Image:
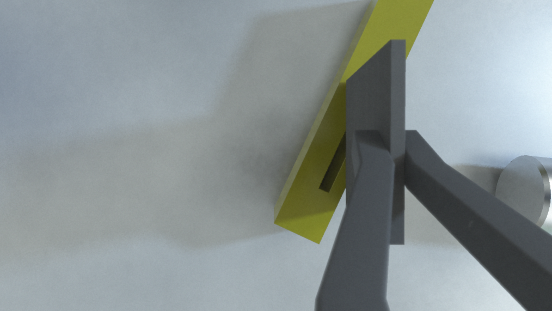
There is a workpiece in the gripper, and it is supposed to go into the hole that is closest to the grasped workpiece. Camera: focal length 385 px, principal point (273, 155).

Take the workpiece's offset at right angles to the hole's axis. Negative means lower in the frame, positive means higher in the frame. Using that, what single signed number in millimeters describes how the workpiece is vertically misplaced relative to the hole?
-5.9 mm

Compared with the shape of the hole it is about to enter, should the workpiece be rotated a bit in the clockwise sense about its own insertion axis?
Yes

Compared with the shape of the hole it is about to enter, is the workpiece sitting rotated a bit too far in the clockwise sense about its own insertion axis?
No
